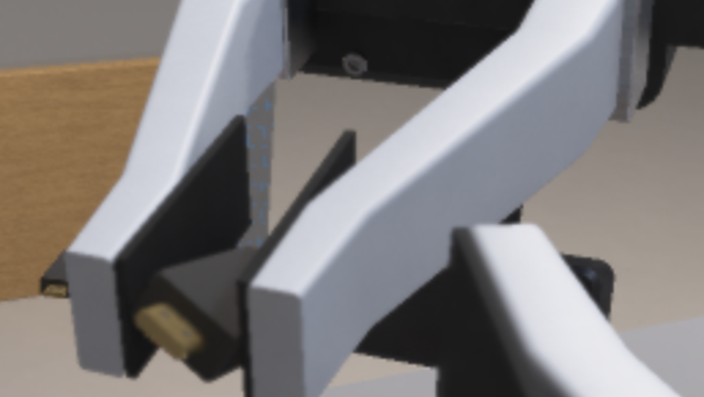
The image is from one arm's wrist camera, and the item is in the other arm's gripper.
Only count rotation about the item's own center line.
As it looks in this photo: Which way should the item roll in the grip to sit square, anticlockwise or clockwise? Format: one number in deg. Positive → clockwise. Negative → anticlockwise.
-30

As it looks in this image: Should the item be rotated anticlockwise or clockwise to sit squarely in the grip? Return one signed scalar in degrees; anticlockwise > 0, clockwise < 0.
30

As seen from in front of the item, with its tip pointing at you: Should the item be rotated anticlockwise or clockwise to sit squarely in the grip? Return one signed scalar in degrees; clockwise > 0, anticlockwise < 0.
-30

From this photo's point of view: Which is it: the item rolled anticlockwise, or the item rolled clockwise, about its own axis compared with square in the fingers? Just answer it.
Clockwise
